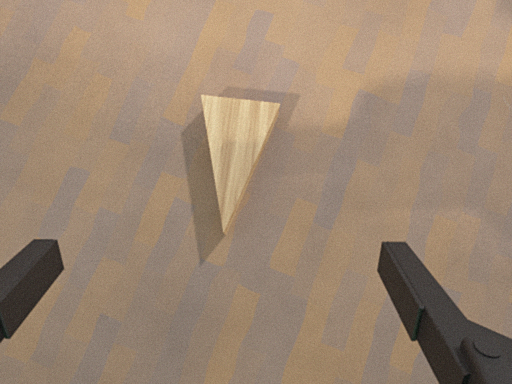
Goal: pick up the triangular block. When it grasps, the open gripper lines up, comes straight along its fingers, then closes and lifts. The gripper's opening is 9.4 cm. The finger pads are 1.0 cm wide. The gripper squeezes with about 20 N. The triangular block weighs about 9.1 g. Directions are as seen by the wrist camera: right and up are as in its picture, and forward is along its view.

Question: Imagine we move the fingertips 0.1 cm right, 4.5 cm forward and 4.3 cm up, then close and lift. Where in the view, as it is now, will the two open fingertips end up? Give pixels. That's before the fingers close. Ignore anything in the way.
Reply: [119, 131] and [345, 133]

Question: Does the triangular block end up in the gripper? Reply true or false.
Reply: false

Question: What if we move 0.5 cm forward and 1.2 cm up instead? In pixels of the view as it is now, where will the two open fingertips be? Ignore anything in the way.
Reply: [70, 213] and [373, 215]

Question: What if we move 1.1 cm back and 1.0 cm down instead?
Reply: [40, 297] and [392, 299]

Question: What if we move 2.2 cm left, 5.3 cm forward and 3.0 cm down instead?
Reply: [72, 303] and [288, 304]

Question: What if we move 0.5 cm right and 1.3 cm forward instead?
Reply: [96, 247] and [382, 249]
